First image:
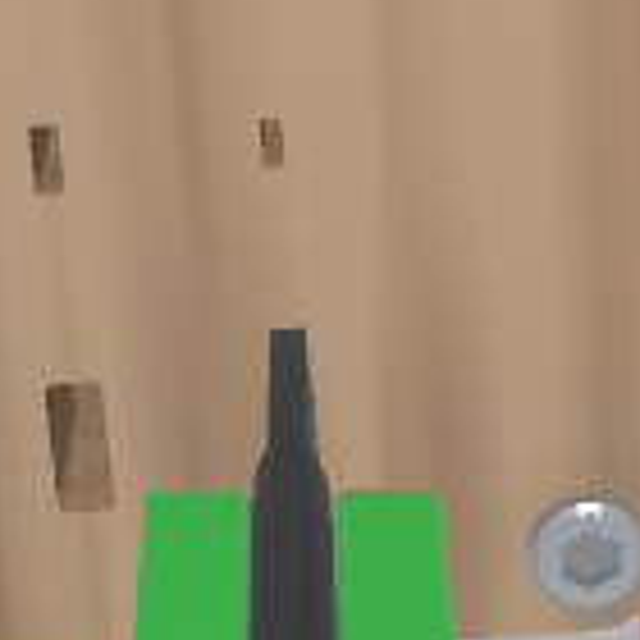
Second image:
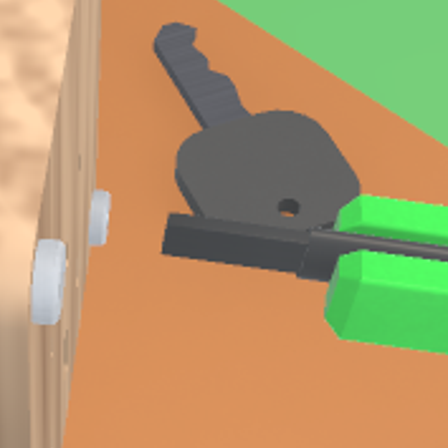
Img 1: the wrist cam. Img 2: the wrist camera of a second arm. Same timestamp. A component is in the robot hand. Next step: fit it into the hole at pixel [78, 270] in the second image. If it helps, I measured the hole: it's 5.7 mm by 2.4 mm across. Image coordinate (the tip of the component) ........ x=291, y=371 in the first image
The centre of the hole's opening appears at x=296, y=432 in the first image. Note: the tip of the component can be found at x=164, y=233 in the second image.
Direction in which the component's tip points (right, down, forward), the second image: [-0.99, -0.15, 0.04]
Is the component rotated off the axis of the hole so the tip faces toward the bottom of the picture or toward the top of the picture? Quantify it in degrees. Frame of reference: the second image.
3 degrees up
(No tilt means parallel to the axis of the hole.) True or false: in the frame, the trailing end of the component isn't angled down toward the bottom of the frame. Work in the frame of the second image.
False
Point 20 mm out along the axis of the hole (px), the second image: x=252, y=285
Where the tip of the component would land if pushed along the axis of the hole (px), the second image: x=79, y=226
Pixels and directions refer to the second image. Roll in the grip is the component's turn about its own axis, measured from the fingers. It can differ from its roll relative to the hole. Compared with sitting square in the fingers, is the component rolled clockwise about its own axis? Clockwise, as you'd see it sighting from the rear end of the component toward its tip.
No
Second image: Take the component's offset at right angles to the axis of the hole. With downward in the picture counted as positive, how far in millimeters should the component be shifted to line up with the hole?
+5 mm
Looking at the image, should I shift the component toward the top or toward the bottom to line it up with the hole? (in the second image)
Shift it toward the bottom of the image.
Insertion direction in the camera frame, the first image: [0.01, -0.41, 0.91]
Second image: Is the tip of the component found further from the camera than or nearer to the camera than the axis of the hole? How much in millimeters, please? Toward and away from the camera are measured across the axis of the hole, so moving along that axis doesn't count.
5 mm nearer
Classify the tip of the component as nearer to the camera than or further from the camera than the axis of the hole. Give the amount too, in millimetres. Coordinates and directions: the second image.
5 mm nearer
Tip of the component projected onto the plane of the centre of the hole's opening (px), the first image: x=291, y=312
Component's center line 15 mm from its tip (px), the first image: x=292, y=503
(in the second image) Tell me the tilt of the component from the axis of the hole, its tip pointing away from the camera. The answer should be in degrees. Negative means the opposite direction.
-3
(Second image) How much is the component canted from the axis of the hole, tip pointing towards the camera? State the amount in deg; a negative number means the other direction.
+3
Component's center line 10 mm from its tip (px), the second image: x=254, y=246
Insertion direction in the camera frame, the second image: [-0.99, -0.10, 0.10]
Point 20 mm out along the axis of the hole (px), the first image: x=298, y=577
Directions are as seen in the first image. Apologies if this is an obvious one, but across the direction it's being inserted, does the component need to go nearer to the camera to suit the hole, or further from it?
further
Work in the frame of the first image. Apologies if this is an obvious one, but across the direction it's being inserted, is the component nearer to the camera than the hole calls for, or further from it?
nearer
